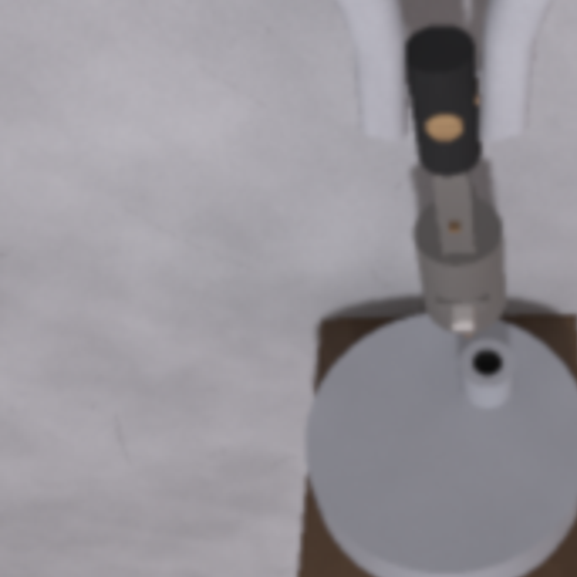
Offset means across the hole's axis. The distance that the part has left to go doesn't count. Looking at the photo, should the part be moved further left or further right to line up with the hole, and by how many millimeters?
Further right, 3.6 mm
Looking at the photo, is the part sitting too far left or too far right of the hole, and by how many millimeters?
Too far left, 3.6 mm
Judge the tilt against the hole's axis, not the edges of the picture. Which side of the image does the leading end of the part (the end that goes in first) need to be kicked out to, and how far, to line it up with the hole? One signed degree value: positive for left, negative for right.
2°
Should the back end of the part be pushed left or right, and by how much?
Right, 2°
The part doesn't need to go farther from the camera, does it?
No, it doesn't.
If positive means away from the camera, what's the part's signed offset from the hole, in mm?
+2.7 mm
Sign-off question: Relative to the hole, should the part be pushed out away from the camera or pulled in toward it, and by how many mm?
In toward the camera, 2.7 mm
